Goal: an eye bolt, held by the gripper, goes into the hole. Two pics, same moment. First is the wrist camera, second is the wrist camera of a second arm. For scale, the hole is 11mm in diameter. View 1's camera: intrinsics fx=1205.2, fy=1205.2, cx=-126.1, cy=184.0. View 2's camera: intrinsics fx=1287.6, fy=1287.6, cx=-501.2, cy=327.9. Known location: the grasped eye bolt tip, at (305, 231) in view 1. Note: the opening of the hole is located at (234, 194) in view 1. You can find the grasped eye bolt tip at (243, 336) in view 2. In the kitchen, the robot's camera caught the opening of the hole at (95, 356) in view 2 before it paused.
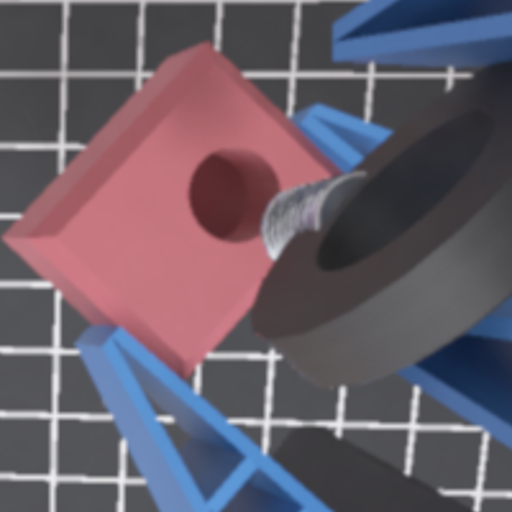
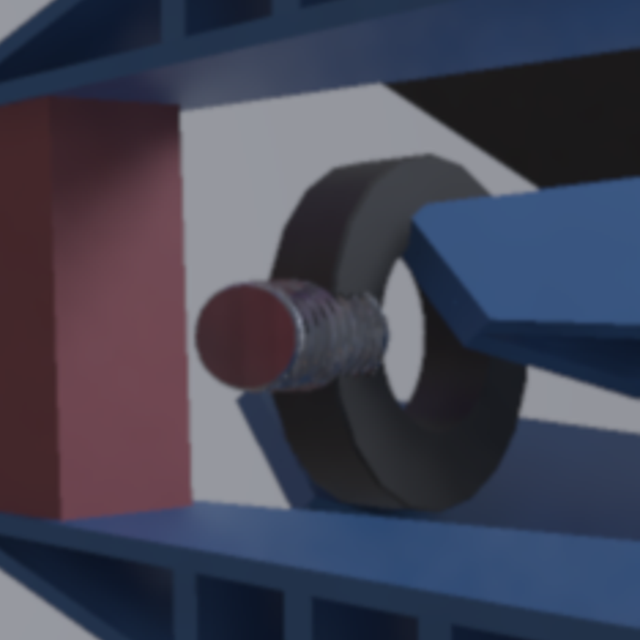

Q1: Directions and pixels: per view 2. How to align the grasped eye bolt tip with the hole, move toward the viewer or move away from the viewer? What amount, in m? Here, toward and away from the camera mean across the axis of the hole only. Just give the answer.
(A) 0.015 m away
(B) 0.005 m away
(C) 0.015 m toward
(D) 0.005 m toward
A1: B
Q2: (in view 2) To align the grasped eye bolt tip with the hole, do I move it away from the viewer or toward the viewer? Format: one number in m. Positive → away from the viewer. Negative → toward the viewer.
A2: 0.005
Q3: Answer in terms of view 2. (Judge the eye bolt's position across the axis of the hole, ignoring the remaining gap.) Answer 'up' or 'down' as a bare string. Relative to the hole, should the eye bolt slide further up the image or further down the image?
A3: down
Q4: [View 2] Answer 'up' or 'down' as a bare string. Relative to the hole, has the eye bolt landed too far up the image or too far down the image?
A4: up
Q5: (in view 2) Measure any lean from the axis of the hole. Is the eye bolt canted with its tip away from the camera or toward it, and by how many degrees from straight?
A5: Tip toward the camera, 3.7°
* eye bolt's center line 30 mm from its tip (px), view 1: (461, 210)
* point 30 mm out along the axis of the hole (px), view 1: (366, 183)
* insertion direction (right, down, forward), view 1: [-0.09, 0.04, 0.99]
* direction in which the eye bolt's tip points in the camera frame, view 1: [-0.06, 0.10, 0.99]
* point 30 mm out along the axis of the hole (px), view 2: (322, 346)
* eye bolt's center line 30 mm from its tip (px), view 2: (433, 332)
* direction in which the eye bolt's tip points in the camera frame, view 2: [-0.89, 0.01, -0.46]
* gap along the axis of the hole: 0.012 m
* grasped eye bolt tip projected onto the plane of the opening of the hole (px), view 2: (141, 340)
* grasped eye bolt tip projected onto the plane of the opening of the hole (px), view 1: (256, 232)
